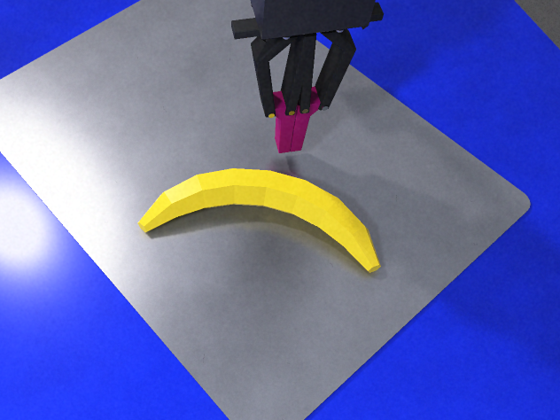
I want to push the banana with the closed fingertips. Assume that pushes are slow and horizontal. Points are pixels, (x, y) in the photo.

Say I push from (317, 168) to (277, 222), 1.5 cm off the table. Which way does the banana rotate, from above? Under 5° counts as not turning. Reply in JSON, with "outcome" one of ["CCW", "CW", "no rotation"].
{"outcome": "CW"}

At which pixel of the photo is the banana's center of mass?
(264, 201)

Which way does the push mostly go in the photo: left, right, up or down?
down
